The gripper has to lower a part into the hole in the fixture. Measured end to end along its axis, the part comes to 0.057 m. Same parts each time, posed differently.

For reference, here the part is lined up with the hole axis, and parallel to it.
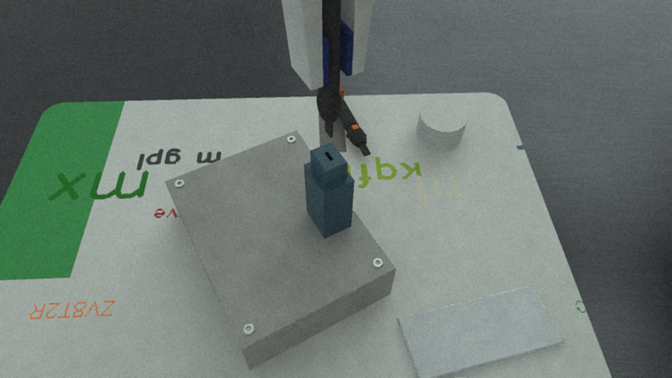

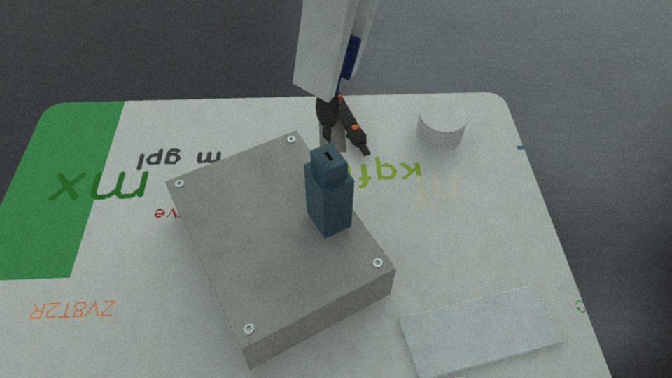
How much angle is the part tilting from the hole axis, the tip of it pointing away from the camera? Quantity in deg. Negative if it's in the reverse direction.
-1
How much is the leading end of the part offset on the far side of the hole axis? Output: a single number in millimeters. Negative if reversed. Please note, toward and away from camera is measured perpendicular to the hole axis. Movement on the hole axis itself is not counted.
+3.6
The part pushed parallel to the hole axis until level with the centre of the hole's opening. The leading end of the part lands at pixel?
(326, 149)
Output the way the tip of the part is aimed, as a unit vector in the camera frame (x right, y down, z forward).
[-0.04, 0.62, 0.78]

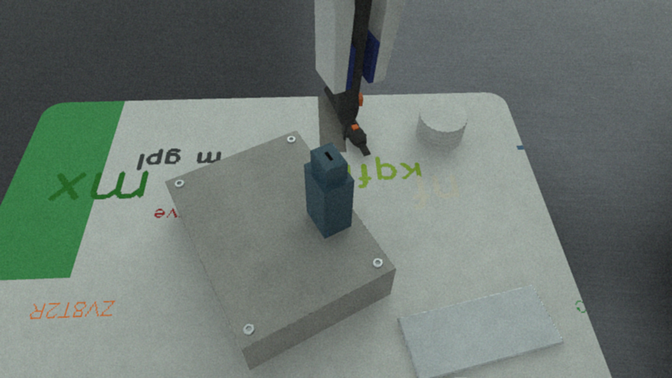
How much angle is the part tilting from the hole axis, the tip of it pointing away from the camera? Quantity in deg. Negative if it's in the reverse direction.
0
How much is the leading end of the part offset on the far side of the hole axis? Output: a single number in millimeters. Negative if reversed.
+4.8
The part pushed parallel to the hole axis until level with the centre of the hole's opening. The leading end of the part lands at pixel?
(343, 147)
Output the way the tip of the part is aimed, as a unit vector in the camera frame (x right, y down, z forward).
[-0.08, 0.61, 0.79]

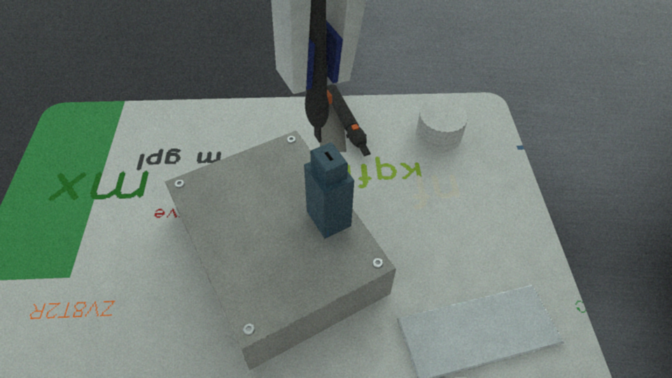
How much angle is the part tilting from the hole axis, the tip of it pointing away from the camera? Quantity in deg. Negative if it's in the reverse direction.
0
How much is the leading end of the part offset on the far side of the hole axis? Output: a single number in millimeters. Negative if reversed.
-0.9
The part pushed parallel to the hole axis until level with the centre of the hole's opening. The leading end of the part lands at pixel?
(318, 158)
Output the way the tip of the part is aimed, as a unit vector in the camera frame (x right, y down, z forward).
[-0.01, 0.61, 0.79]

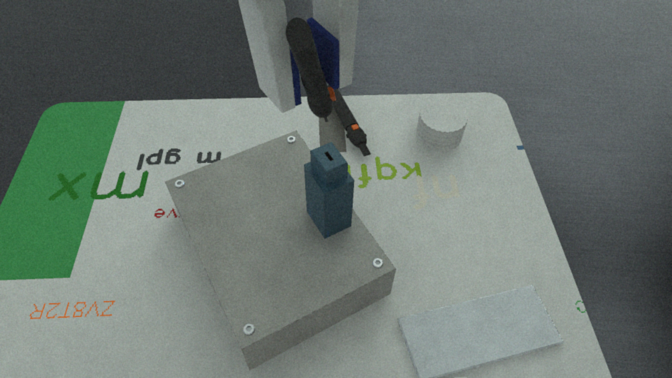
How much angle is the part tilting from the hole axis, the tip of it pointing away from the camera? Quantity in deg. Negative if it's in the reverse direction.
+28
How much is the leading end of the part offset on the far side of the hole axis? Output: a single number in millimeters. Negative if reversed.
-0.4
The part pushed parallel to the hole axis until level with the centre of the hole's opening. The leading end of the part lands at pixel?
(325, 157)
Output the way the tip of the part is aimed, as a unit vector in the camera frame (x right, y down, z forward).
[0.08, 0.17, 0.98]

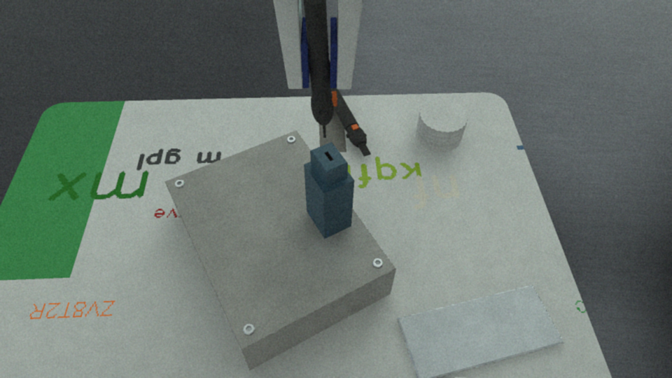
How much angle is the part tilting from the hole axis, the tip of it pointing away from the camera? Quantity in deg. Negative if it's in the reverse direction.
+7
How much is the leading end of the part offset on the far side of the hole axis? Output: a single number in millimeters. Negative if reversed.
+0.2
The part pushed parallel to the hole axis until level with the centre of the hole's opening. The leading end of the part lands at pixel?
(325, 155)
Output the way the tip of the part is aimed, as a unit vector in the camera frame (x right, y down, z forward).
[0.03, 0.51, 0.86]

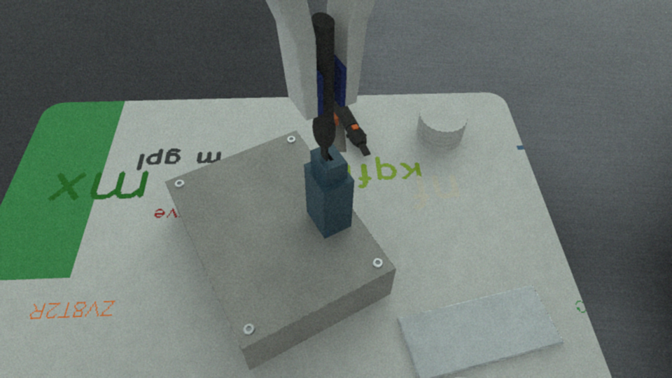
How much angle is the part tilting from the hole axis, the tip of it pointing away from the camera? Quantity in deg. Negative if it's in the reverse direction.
0
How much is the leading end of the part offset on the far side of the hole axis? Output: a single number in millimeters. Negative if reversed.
-0.9
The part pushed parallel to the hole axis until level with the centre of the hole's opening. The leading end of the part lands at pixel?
(324, 158)
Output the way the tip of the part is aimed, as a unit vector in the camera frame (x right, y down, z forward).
[-0.01, 0.61, 0.79]

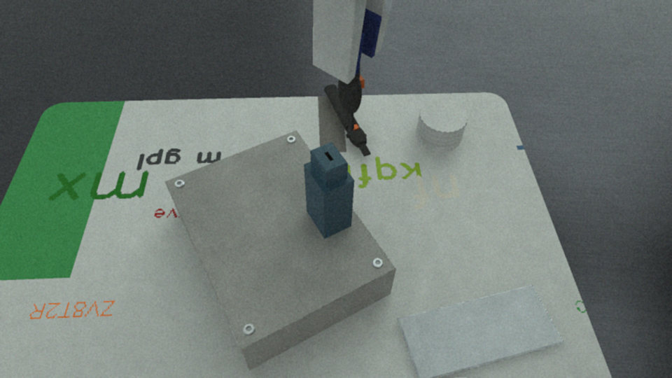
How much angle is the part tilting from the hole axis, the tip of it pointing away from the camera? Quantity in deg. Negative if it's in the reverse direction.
-4
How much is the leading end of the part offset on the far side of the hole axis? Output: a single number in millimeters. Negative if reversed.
+3.8
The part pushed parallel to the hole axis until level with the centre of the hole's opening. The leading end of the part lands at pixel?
(349, 149)
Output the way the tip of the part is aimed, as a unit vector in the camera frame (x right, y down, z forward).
[0.03, 0.67, 0.74]
